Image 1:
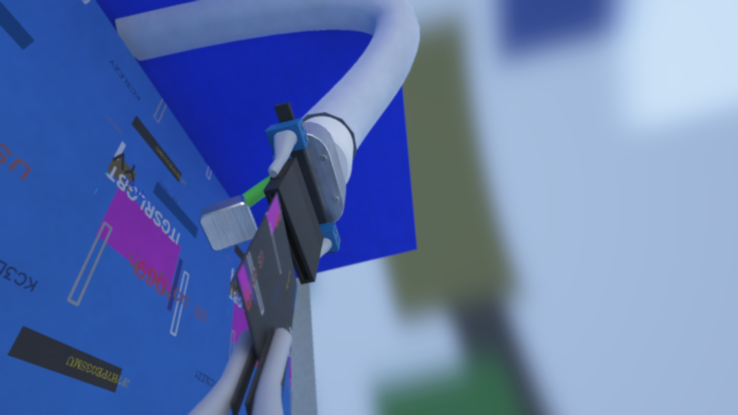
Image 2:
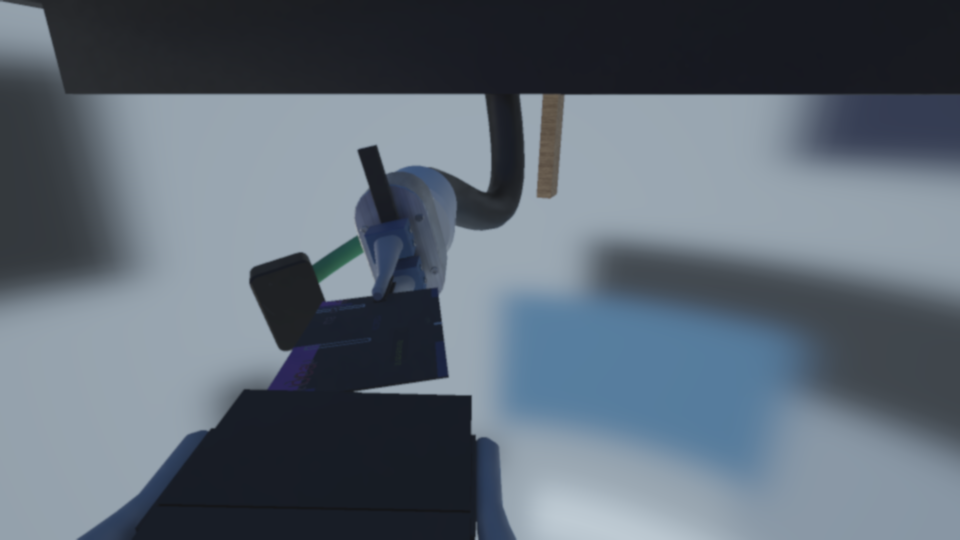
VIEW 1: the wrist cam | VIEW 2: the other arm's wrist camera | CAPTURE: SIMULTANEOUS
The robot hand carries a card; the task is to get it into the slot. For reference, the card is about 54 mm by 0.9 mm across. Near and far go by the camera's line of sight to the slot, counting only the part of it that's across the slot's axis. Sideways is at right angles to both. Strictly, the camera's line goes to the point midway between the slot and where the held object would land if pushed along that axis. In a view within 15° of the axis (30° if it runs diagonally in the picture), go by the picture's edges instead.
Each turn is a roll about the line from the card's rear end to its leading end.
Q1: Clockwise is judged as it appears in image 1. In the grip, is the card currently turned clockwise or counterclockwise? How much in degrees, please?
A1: 8° counterclockwise
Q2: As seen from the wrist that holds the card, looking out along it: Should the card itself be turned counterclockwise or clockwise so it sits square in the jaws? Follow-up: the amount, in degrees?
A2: 8° clockwise
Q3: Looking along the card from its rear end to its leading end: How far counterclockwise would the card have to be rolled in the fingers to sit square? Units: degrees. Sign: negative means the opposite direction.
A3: -8
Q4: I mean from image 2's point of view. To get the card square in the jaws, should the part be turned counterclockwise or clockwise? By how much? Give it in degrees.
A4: 8° counterclockwise
